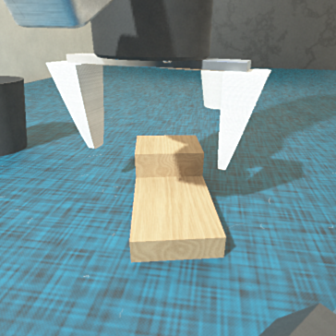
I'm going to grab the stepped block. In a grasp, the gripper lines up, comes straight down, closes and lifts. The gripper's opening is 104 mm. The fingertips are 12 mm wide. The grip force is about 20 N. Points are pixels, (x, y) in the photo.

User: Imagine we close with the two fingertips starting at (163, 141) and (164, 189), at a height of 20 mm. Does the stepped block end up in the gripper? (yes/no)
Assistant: yes
